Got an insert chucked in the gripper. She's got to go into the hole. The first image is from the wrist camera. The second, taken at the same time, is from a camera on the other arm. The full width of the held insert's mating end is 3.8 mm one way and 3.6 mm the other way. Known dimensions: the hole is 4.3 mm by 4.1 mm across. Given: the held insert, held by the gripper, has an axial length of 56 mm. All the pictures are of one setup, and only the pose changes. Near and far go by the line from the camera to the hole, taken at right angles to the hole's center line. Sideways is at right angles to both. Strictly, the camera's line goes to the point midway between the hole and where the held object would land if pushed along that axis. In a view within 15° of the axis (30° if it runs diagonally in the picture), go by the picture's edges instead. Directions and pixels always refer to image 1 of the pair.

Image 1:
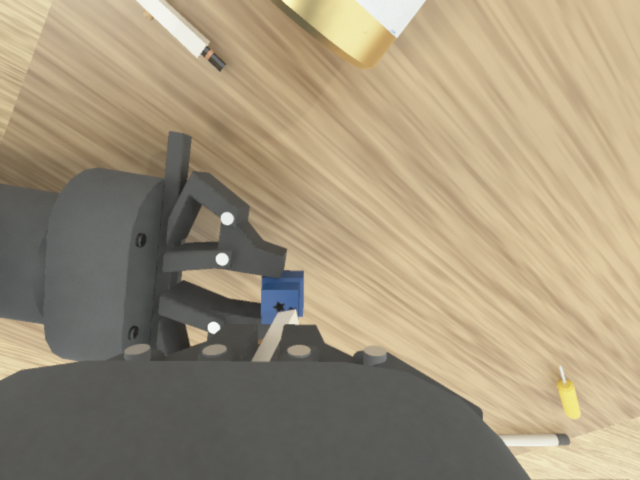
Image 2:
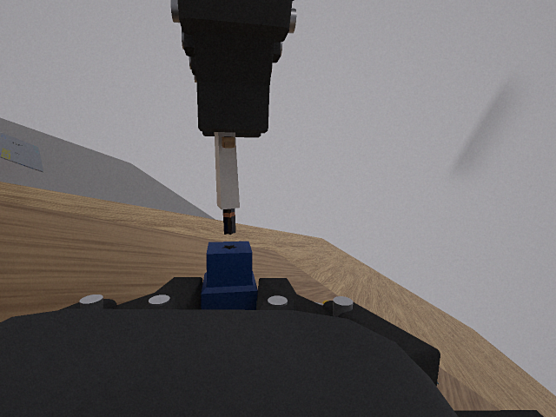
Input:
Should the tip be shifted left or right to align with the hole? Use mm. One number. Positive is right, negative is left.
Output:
-5.0

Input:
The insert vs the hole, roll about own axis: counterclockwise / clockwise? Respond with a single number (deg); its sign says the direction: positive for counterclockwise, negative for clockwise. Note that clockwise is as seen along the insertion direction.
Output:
+13

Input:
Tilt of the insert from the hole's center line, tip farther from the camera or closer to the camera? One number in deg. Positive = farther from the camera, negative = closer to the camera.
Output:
+1

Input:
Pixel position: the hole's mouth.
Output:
[279, 307]

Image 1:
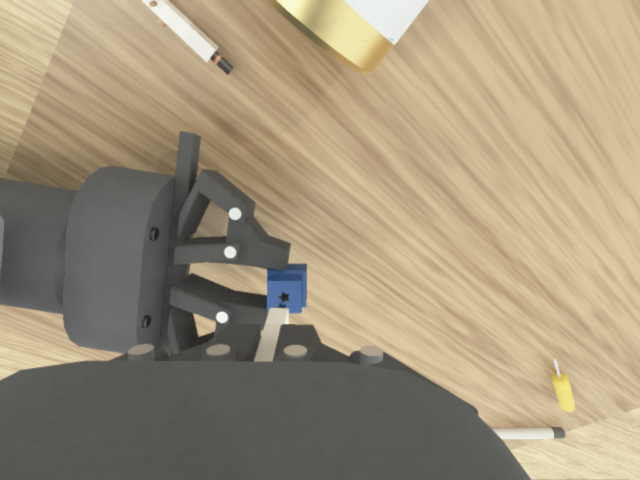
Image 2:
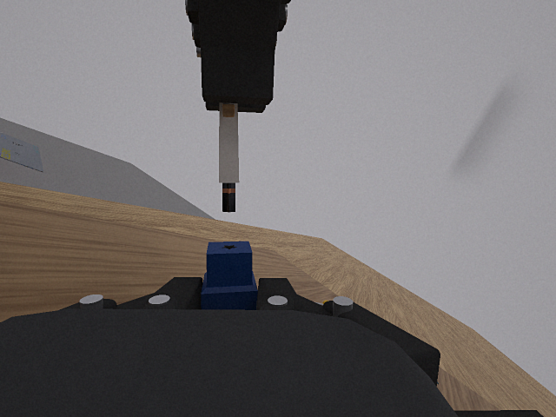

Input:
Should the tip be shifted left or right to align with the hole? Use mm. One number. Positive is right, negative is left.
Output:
0.0

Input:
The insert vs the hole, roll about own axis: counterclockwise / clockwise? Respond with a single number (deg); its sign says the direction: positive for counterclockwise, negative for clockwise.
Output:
0

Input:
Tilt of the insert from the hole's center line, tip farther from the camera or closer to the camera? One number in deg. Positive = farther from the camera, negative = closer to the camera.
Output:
0

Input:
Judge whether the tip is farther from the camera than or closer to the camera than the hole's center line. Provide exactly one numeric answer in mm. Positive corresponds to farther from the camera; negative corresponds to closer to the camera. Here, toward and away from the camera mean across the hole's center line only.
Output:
0.0

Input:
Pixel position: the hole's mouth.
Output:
[284, 297]

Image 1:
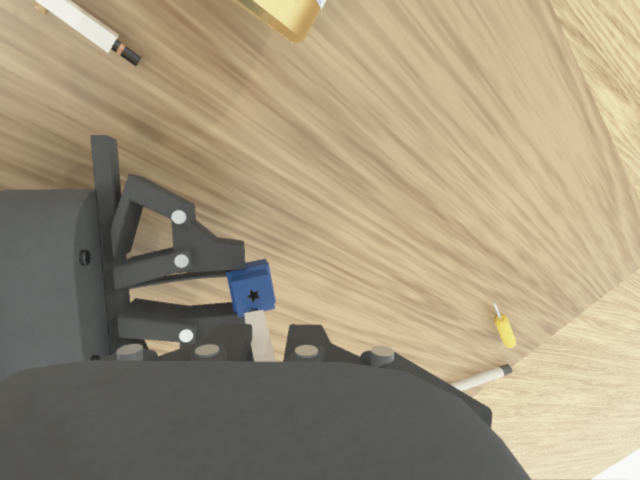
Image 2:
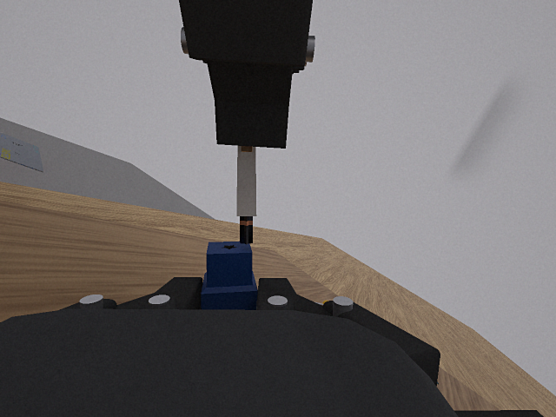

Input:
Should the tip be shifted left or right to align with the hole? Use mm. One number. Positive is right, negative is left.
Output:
+1.5

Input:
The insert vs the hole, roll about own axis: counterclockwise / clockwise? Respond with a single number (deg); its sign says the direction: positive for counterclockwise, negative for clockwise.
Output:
-4

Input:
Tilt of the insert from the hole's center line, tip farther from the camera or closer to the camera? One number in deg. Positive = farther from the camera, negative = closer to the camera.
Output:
0

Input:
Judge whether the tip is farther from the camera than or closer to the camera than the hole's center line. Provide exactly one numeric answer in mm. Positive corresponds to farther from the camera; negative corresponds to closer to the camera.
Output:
+5.0

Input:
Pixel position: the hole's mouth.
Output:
[253, 295]

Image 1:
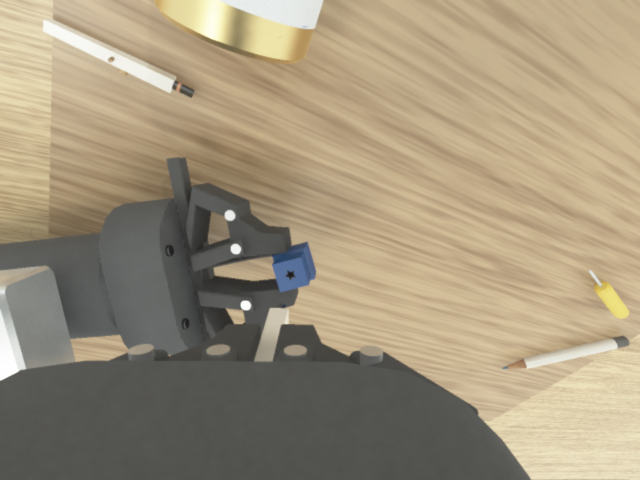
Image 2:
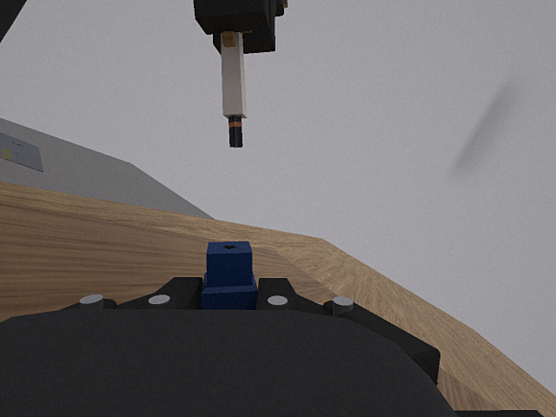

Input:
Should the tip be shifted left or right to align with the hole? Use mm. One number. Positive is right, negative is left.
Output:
-1.4

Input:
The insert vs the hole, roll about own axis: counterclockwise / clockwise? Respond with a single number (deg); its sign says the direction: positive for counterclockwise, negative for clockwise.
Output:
-16

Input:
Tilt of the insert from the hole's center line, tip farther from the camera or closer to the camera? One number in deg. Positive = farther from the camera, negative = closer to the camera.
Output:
+4

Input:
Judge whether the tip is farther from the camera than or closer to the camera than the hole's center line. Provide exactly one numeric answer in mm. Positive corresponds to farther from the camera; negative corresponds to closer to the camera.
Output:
+1.8

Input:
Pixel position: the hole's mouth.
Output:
[290, 275]

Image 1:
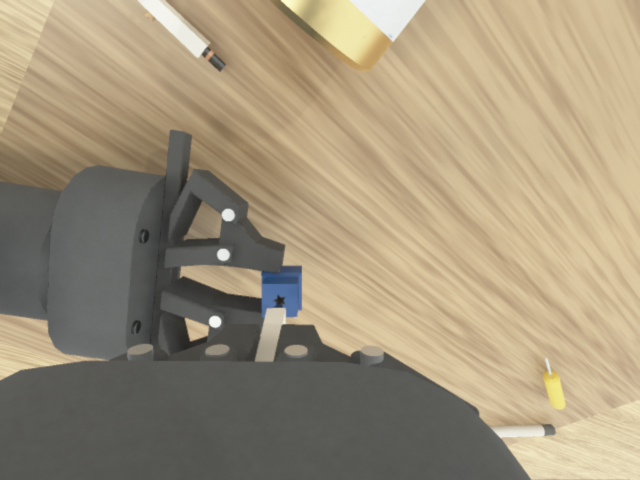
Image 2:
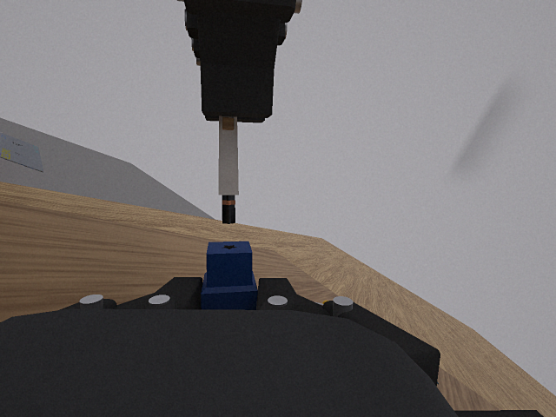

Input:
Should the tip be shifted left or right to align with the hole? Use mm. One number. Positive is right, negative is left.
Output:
+0.1

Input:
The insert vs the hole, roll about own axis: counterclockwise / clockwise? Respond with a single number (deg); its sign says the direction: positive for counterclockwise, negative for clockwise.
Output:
0

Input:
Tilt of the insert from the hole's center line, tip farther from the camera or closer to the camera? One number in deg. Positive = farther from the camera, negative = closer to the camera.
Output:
0

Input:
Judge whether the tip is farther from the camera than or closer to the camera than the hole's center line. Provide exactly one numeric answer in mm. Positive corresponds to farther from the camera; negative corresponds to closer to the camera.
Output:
-0.1

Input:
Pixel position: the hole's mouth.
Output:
[279, 300]

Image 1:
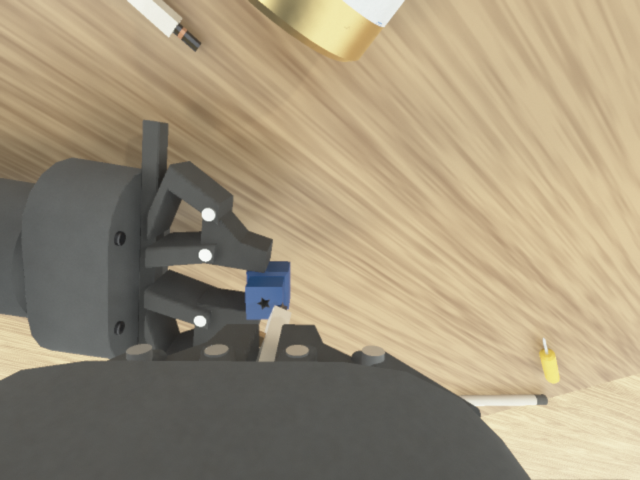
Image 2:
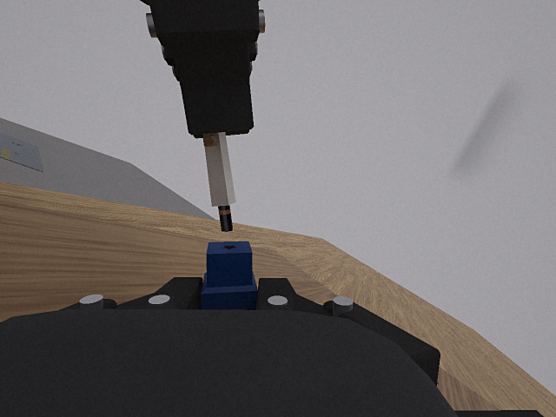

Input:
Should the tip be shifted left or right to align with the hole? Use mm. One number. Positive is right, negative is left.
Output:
-6.4

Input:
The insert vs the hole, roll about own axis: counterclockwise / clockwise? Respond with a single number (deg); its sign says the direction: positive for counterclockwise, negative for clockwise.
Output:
-24

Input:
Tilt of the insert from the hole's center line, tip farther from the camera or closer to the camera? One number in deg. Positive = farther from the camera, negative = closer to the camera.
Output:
+7

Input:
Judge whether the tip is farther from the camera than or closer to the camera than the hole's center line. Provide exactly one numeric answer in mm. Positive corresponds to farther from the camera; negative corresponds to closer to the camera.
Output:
-1.8

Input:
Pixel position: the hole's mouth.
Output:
[264, 303]
